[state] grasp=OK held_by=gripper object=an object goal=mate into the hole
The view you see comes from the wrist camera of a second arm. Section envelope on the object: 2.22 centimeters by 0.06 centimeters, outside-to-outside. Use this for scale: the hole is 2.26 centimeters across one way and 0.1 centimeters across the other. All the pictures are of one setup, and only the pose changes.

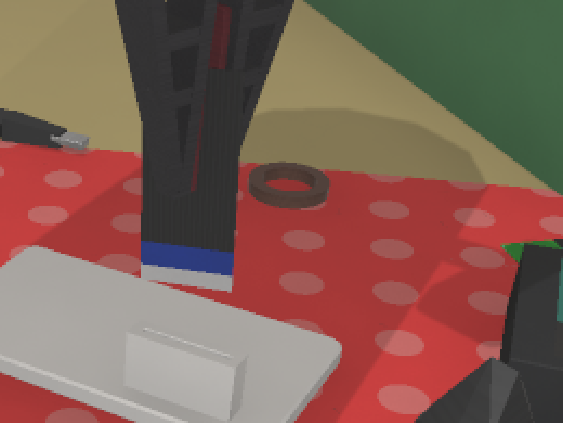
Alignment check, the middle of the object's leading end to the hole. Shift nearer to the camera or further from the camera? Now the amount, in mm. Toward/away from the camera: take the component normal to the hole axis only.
10 mm nearer

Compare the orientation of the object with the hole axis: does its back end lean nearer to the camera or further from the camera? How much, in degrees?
1 degree further

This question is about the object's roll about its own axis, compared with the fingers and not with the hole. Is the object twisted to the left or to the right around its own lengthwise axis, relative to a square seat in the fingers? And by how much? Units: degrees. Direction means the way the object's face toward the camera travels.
32 degrees right
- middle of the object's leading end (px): (185, 284)

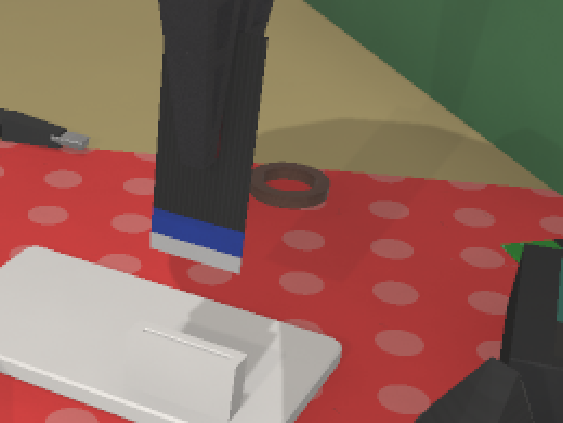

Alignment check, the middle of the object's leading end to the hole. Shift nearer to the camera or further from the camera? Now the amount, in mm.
0 mm

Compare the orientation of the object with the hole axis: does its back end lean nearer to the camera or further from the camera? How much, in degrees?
0 degrees

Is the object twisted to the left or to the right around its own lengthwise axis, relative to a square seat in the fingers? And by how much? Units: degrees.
0 degrees
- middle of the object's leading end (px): (194, 260)

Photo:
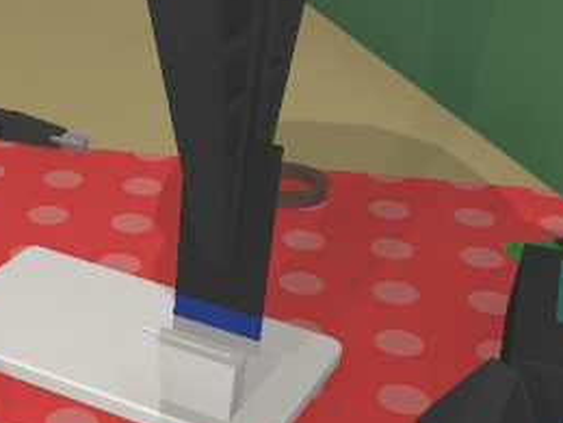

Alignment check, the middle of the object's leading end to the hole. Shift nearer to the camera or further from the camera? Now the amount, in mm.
2 mm nearer

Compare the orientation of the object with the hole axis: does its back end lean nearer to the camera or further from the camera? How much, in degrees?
1 degree nearer

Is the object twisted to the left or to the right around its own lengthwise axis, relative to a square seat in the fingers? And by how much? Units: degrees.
0 degrees
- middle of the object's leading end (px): (214, 341)

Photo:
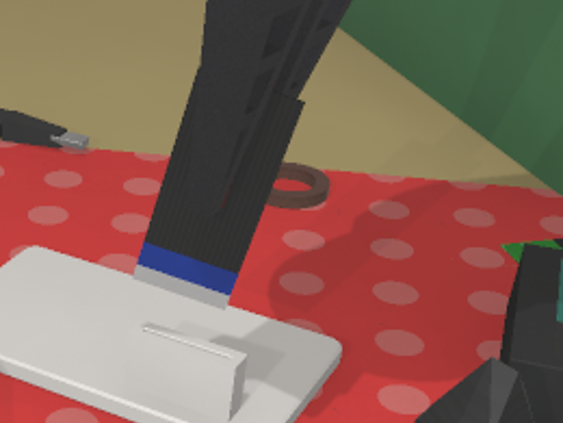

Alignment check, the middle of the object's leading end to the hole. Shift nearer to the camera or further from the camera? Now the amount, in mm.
2 mm further

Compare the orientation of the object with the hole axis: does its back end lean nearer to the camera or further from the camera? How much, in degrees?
4 degrees nearer

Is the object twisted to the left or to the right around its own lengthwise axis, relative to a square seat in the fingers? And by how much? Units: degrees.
21 degrees right
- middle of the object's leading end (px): (178, 293)

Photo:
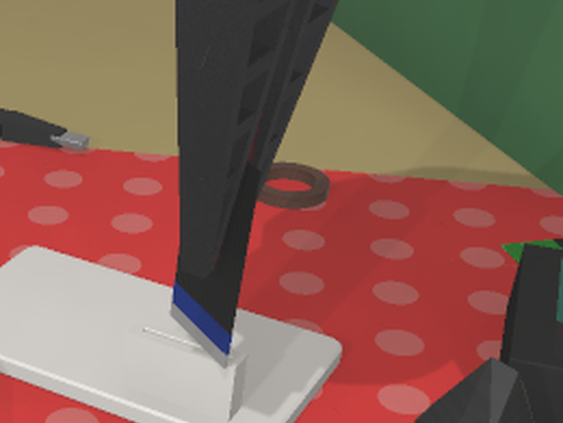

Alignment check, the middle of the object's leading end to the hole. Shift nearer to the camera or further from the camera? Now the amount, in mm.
1 mm further

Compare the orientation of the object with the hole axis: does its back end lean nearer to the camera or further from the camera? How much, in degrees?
7 degrees nearer

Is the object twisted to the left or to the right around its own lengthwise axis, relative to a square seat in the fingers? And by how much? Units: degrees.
28 degrees left
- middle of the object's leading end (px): (197, 340)

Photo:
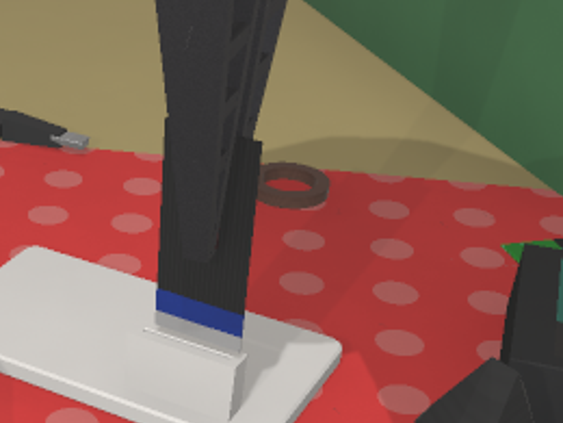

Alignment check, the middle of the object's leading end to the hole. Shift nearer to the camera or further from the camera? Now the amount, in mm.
1 mm further

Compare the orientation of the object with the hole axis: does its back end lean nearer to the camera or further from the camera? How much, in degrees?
3 degrees nearer

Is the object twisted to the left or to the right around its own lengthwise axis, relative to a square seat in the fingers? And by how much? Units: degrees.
8 degrees left
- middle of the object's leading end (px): (197, 337)

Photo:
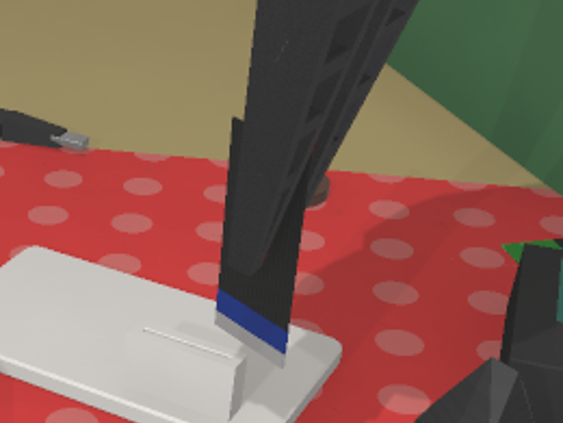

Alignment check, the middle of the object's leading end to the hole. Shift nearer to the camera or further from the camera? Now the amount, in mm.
5 mm further

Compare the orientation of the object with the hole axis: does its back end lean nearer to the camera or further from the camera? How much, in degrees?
3 degrees nearer

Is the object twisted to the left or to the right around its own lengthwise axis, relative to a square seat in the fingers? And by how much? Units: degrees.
19 degrees left
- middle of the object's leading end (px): (248, 345)
